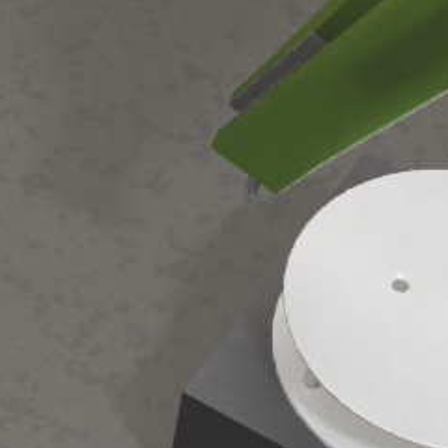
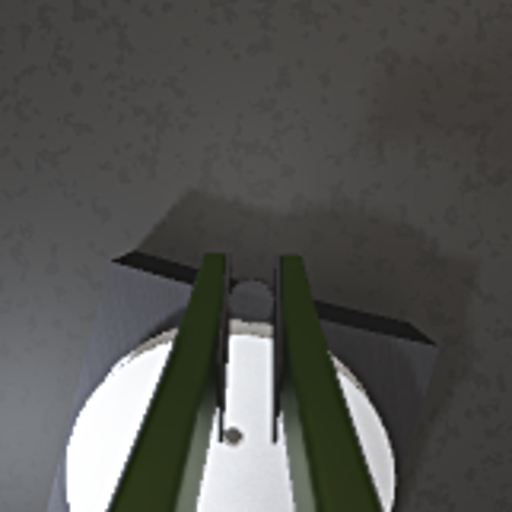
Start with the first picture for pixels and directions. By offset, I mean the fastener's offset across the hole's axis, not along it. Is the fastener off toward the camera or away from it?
away
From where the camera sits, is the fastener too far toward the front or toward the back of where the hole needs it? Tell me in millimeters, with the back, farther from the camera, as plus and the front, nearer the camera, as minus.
+9 mm
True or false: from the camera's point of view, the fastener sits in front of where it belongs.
False
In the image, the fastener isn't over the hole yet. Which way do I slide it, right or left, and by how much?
Right, 44 mm
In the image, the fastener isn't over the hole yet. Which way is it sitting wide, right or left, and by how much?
Left, 44 mm
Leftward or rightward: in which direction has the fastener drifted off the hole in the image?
Leftward
